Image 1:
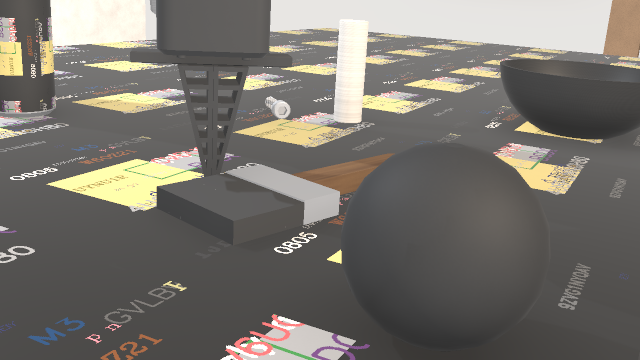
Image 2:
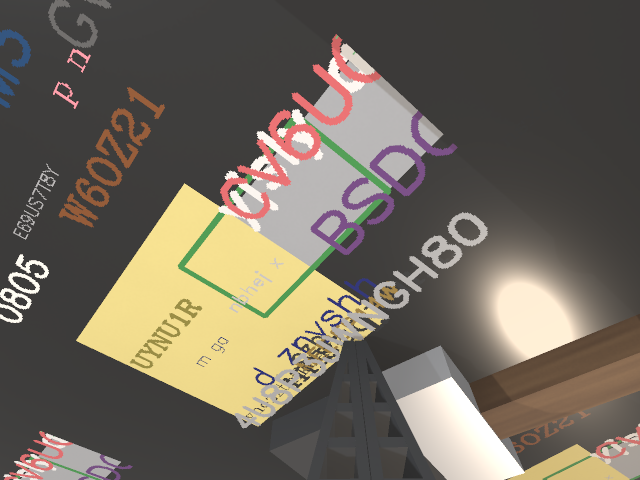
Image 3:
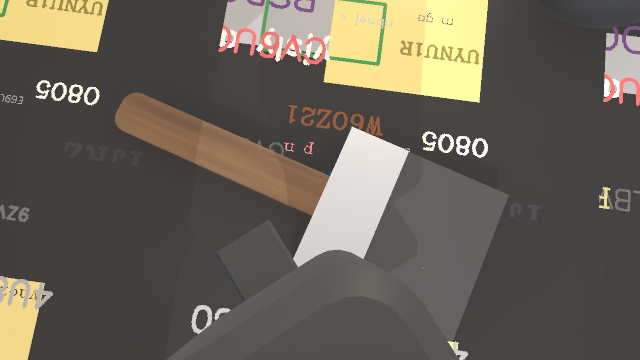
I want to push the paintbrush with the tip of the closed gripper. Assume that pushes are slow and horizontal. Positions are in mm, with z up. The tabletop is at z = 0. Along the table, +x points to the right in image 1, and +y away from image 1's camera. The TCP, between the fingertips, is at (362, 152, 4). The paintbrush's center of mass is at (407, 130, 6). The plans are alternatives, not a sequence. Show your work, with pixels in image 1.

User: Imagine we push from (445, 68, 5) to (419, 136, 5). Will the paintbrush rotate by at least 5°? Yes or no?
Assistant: Center of mass: (286, 191)
Path: (362, 238) to (307, 192)
Looking along the push, its line passes 13 mm right of the center of mass.
Pushing on the right turns it counterclockwise.
Answer: Yes

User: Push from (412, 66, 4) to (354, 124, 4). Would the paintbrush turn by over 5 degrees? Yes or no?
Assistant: Center of mass: (286, 191)
Path: (291, 237) to (189, 193)
Looking along the push, its line passes 42 mm left of the center of mass.
Pushing on the left turns it clockwise.
Answer: Yes

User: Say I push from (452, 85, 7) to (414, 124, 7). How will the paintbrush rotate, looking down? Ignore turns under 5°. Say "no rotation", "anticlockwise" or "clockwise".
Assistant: Center of mass: (286, 191)
Path: (375, 221) to (298, 193)
The line of the push goes through the center of mass.
That leaves almost no lever to turn it.
Answer: no rotation

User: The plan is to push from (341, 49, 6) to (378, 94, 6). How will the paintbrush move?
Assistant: Center of mass: (286, 191)
Path: (127, 239) to (225, 210)
The line of the push goes through the center of mass.
That leaves almost no lever to turn it.
Answer: It slides along with almost no turn.

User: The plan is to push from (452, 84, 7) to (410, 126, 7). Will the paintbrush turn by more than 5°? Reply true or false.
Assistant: Center of mass: (286, 191)
Path: (374, 223) to (291, 192)
Looking along the push, its line passes 1 mm left of the center of mass.
That leaves almost no lever to turn it.
Answer: false
